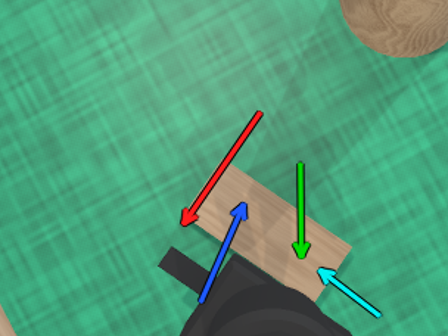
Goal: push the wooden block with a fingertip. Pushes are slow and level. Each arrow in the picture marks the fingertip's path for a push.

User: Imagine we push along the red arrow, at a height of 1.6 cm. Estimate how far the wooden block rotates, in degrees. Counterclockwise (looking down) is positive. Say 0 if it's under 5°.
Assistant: 43

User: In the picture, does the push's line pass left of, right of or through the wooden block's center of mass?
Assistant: Left of it

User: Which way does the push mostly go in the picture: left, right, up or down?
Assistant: down
